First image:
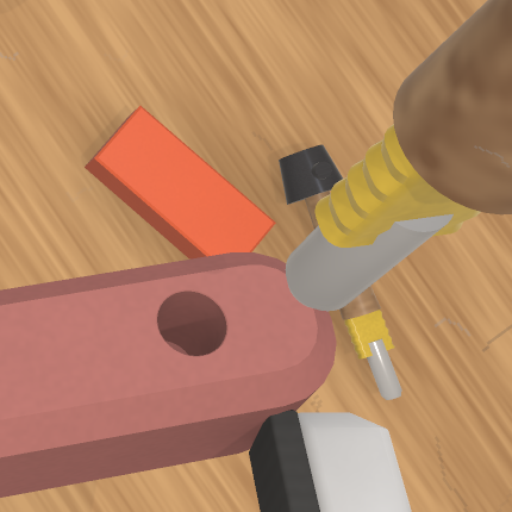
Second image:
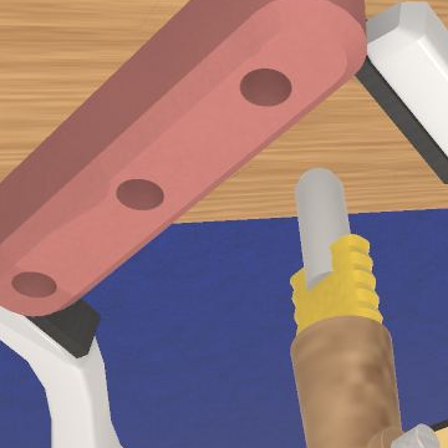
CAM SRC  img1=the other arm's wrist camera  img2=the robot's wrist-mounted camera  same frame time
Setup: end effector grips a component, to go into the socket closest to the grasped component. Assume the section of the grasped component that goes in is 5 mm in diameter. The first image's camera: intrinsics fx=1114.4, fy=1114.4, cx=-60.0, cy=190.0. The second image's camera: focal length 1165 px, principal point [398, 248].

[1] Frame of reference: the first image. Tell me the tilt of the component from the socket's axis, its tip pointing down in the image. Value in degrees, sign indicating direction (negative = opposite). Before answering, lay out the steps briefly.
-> Tip at [312, 283]
20 mm back along its center line: [468, 143]
If it were straight, that would be at [435, 128]
The difference has a component of 14.1 px down in the image
At about 16.6 px/mm, that's 14.1 / 16.6 = 0.8 mm
Its tail end leans asin(0.8 / 20) = 2° that way, so its tip points up in the image
Final answer: -2
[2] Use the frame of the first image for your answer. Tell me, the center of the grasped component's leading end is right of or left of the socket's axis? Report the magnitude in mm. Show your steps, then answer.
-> Tip at [312, 283], socket at [192, 322]
Gap along the axis ≈ 14.4 mm
Pushed straight in, it lands at [254, 357]
Its miss has a component of 57.5 px right
Scale that way ≈ 12.3 px/mm
Offset = 57.5 / 12.3 = 4.7 mm
Final answer: right, 4.7 mm
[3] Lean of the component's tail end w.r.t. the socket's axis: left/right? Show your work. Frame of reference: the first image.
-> Tip at [312, 283]
20 mm back along its center line: [468, 143]
If it were straight, that would be at [435, 128]
The difference has a component of 29.6 px right
At about 18.6 px/mm, that's 29.6 / 18.6 = 1.6 mm
Its tail end leans asin(1.6 / 20) = 5° that way, so its tip points left
Final answer: right
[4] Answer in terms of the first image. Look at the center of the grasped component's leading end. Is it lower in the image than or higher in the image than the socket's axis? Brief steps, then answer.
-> Tip at [312, 283], socket at [192, 322]
Gap along the axis ≈ 14.4 mm
Pushed straight in, it lands at [254, 357]
Its miss has a component of 34.8 px down in the image
Scale that way ≈ 11.75 px/mm
Offset = 34.8 / 11.75 = 3.0 mm
Final answer: lower
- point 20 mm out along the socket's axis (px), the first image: [263, 206]
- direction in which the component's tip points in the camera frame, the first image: [-0.11, 0.44, 0.89]
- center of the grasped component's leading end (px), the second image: [317, 180]
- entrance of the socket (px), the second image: [265, 88]
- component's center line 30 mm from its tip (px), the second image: [353, 430]
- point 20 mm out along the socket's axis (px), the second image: [262, 225]
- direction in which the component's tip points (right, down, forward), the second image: [-0.15, -0.76, 0.64]
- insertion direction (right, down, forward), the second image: [-0.06, -0.77, 0.64]
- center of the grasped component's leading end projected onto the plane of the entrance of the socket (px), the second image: [315, 85]
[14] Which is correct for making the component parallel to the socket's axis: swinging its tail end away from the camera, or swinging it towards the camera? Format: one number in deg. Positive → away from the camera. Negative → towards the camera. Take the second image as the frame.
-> +1
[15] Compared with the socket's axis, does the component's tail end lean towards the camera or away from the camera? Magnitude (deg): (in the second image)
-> towards, 1°
